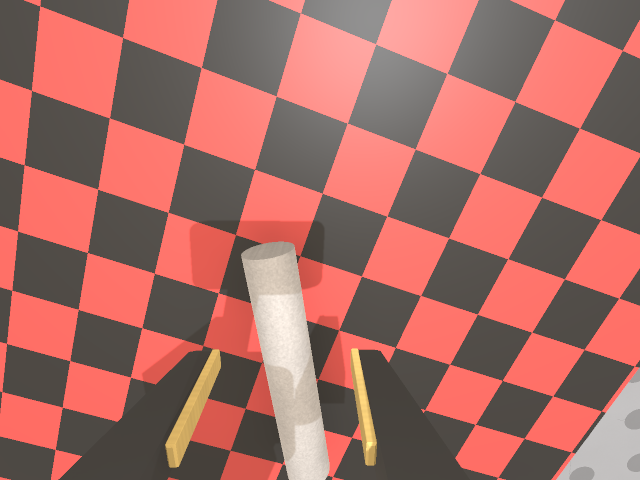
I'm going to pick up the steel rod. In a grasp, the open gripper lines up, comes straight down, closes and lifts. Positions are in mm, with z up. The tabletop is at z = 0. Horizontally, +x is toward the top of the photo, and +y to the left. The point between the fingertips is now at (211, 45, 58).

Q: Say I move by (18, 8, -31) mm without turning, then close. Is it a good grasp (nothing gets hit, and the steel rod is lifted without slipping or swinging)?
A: No

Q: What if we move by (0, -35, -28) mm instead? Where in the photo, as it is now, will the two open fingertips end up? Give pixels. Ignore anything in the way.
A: (327, 313) and (430, 313)

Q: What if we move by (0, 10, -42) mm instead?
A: (224, 298) and (318, 298)

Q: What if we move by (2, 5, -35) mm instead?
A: (232, 301) and (331, 300)

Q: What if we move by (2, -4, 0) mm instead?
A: (232, 352) and (362, 352)
